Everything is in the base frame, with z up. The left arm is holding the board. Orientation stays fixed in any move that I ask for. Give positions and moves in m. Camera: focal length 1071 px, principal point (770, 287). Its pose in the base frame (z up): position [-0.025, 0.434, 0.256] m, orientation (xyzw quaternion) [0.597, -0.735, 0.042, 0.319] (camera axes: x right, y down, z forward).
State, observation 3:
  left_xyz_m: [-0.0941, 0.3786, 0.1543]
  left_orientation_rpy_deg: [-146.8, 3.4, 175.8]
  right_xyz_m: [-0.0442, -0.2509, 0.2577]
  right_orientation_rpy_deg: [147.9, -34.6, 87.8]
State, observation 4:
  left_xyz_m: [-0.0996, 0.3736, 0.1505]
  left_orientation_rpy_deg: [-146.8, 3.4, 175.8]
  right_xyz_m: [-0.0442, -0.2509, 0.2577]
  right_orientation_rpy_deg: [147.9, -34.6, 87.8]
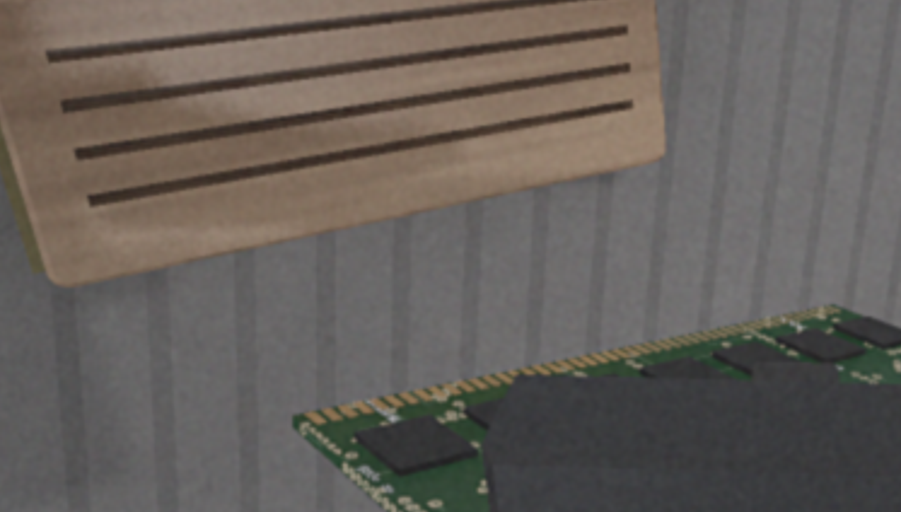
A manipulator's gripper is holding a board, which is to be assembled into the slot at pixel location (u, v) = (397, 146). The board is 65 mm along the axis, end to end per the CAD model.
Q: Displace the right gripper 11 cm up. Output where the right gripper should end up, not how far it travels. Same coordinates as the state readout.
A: [-0.0442, -0.2509, 0.3677]
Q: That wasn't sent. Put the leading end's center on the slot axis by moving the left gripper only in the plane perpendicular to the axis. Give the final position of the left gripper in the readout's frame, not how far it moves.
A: [-0.0775, 0.3823, 0.1513]
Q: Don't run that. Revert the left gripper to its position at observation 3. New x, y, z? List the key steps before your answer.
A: Now at [-0.0996, 0.3736, 0.1505]
Move by [0.0055, 0.0050, 0.0038]
x: -0.0996 + 0.0055 = -0.0941
y: 0.3736 + 0.0050 = 0.3786
z: 0.1505 + 0.0038 = 0.1543
So: [-0.0941, 0.3786, 0.1543]
